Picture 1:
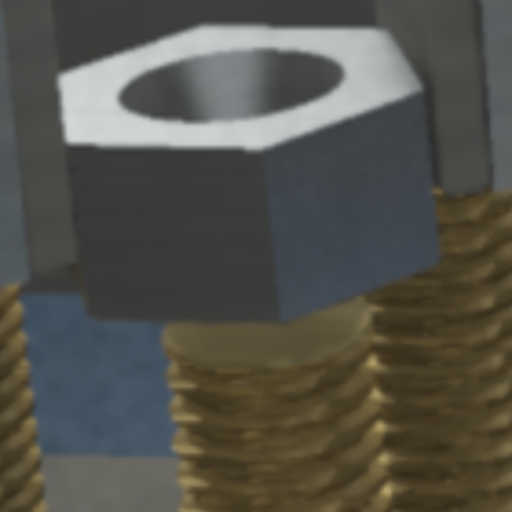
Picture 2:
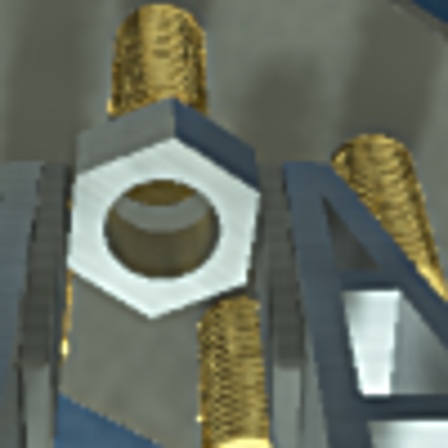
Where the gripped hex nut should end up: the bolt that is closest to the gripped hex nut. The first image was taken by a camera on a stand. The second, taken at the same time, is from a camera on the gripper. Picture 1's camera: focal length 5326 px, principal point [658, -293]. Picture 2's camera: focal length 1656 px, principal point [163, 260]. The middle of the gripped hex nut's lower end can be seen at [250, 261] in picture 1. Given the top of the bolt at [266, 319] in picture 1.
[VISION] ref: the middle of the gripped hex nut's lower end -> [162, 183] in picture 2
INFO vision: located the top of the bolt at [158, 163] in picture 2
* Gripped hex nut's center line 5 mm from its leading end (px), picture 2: [162, 210]
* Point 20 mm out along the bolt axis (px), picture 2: [158, 279]
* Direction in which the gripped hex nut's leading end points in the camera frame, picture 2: [0.00, -0.53, 0.85]
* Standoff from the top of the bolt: 2.7 mm
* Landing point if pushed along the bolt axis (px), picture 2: [162, 169]
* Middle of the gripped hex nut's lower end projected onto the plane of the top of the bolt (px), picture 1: [256, 316]
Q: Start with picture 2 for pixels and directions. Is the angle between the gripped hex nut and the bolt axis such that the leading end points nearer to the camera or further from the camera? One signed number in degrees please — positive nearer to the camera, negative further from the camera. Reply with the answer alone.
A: 0
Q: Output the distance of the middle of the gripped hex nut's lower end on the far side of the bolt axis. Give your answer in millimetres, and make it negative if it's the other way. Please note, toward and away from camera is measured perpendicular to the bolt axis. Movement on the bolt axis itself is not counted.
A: 0.6
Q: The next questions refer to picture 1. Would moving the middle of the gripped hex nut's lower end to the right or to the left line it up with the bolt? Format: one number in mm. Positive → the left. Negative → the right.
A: -0.4
